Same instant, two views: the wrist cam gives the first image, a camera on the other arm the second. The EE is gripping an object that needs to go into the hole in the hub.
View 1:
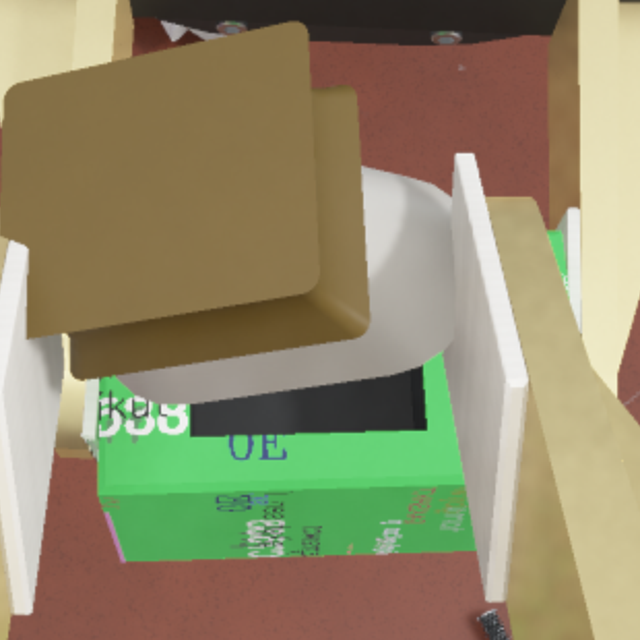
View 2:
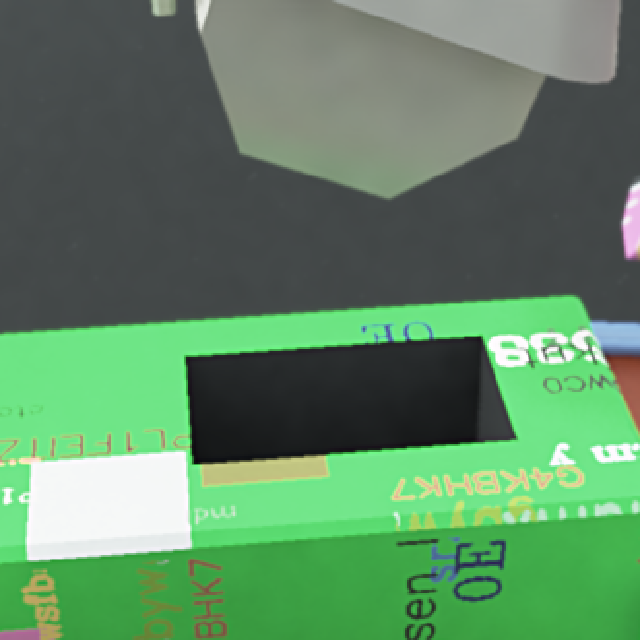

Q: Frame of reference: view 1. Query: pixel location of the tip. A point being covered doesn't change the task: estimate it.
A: (333, 335)
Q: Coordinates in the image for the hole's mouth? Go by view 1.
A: (306, 368)
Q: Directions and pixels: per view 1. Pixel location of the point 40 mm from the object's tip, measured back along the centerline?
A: (177, 203)
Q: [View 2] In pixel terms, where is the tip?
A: (311, 157)
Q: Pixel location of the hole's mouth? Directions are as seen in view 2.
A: (344, 396)
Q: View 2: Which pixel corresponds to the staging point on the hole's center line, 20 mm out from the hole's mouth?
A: (344, 195)
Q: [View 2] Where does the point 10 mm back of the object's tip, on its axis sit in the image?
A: (355, 44)
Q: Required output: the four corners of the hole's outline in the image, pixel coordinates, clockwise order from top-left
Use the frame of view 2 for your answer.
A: (184, 355), (482, 334), (518, 441), (191, 465)
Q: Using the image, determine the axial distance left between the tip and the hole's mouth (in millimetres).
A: 21.4 mm
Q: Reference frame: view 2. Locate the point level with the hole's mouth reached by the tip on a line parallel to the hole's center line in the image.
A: (314, 371)
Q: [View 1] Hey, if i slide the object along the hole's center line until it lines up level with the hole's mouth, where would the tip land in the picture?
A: (326, 400)
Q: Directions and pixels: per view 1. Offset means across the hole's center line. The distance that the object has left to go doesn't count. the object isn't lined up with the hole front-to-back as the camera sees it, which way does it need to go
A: back, away from the camera
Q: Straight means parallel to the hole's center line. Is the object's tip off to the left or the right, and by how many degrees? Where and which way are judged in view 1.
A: The right, 21°
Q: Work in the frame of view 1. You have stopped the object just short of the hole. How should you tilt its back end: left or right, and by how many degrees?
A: Right, 21°
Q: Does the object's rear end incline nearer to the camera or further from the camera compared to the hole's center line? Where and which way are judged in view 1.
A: nearer
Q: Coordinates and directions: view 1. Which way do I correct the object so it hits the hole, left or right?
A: left
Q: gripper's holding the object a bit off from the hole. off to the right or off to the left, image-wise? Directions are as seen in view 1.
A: to the right
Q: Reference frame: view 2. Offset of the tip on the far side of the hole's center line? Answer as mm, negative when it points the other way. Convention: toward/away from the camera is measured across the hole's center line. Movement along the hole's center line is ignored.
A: 3.9
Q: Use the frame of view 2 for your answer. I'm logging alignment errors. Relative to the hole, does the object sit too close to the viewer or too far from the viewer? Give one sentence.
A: It sits too far from the viewer.
